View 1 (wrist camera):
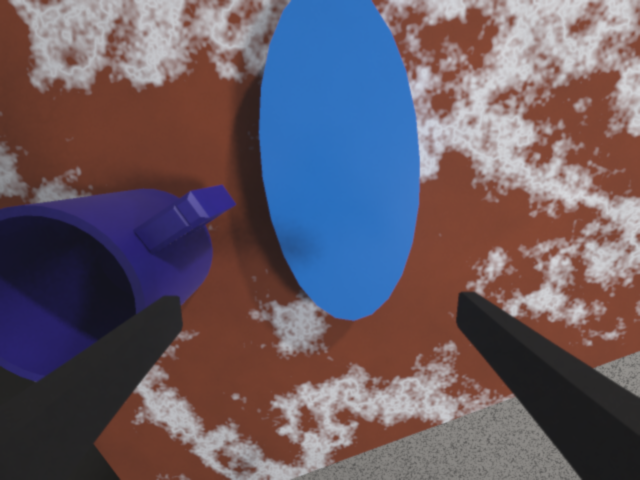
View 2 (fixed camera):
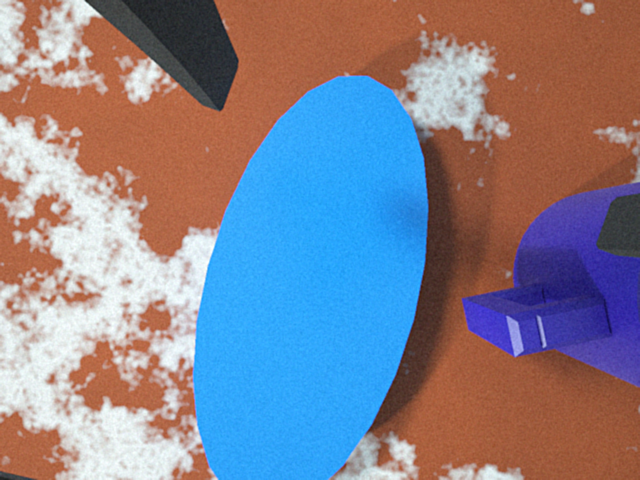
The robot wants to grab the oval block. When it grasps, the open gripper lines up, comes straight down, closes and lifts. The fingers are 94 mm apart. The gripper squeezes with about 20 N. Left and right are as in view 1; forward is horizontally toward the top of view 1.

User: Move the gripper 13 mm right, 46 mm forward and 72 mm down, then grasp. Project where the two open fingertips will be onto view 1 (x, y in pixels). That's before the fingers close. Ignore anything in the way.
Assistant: (253, 170) and (431, 168)

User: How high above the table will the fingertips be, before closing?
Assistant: 11 mm

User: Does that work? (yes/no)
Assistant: yes

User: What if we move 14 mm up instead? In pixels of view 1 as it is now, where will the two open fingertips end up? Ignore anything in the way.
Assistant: (161, 332) and (477, 328)

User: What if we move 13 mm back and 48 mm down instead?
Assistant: (224, 291) and (413, 289)

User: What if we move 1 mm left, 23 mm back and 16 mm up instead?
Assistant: (164, 402) and (469, 397)

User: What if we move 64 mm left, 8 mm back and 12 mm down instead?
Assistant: (29, 317) and (274, 314)

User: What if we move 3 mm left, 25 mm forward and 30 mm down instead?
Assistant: (199, 222) and (426, 219)

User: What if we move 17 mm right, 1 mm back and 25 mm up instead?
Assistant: (206, 357) and (559, 352)

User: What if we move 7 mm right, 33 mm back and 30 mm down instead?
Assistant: (231, 347) and (437, 344)
